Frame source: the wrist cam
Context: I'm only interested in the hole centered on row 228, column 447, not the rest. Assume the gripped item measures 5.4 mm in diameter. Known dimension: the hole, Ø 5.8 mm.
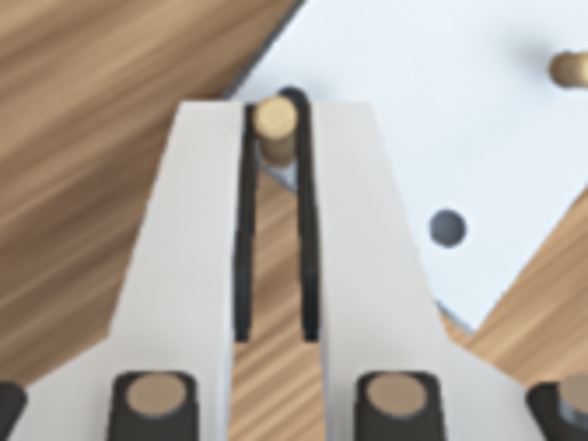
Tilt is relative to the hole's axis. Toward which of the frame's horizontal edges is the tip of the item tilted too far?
Toward the bottom edge
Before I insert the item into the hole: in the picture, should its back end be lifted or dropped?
Dropped
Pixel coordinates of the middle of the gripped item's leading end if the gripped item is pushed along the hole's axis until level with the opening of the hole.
[280, 151]
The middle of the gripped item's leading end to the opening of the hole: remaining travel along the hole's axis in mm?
Hard to tell from nearly end-on: probably 0 to 14 mm. A look from the side would help.
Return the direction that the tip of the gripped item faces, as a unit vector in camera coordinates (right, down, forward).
[0.02, 0.34, 0.94]
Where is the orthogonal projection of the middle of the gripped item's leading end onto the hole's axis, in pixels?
[448, 231]
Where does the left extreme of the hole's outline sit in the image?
[428, 228]
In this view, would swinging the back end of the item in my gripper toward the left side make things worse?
No
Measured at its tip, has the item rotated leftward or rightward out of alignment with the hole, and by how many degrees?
Leftward, 4°
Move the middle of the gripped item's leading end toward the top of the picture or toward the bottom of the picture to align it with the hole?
down
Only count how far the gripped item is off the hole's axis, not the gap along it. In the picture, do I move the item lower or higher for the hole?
Move it lower in the picture.
